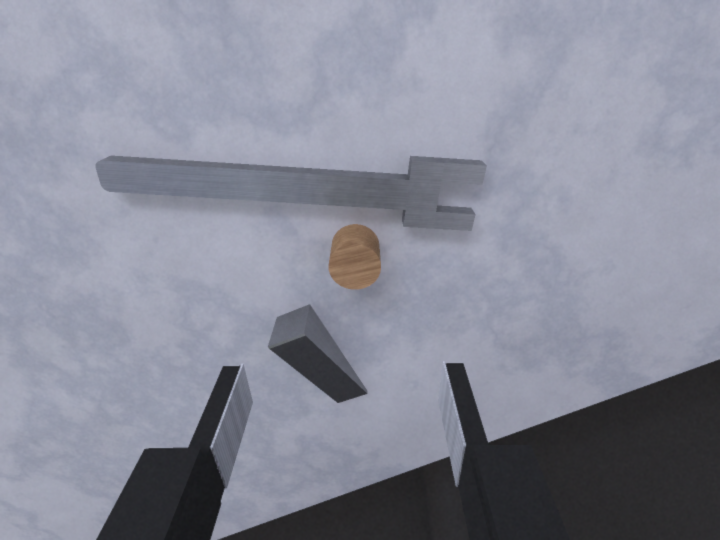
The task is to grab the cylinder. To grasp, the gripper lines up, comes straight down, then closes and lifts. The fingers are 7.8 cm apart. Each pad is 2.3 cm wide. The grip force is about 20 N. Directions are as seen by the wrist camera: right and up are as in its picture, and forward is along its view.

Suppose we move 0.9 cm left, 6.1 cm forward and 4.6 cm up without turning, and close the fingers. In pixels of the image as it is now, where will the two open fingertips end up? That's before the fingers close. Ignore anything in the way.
[264, 269] and [402, 267]

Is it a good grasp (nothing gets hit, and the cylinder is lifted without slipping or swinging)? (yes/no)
no

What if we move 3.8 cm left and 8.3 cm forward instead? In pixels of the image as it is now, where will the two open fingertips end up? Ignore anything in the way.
[225, 344] and [350, 342]

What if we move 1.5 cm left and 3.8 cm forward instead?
[240, 361] and [394, 359]

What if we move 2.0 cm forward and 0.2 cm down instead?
[260, 374] and [431, 372]

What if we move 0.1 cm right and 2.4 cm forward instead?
[264, 368] and [430, 366]

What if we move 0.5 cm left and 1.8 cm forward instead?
[248, 371] and [420, 369]

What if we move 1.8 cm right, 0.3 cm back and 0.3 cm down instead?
[292, 394] and [488, 391]

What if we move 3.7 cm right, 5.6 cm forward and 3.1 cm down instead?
[343, 410] and [485, 409]

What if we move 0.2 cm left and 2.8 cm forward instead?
[260, 366] and [422, 364]
